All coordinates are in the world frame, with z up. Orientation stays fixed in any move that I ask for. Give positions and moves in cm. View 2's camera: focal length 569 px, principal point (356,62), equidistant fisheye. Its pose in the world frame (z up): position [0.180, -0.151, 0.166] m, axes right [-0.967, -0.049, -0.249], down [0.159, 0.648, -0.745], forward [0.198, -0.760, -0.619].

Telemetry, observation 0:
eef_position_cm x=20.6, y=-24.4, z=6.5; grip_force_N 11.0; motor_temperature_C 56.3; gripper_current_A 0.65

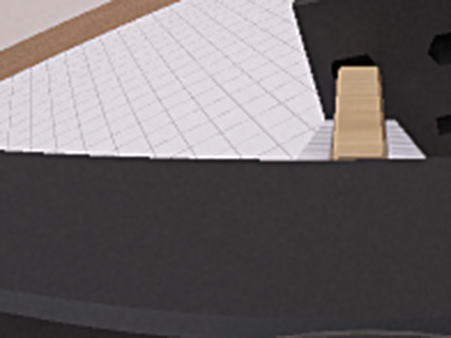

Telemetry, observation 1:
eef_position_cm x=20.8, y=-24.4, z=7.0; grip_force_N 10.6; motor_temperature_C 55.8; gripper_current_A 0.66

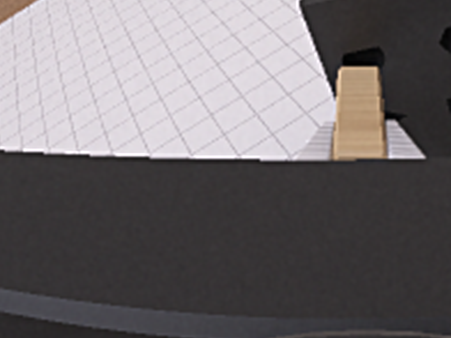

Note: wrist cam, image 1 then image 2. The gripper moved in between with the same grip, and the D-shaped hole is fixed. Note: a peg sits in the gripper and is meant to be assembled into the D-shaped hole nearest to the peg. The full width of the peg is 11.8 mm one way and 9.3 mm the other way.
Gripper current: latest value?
0.66 A
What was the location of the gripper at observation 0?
x=20.6, y=-24.4, z=6.5
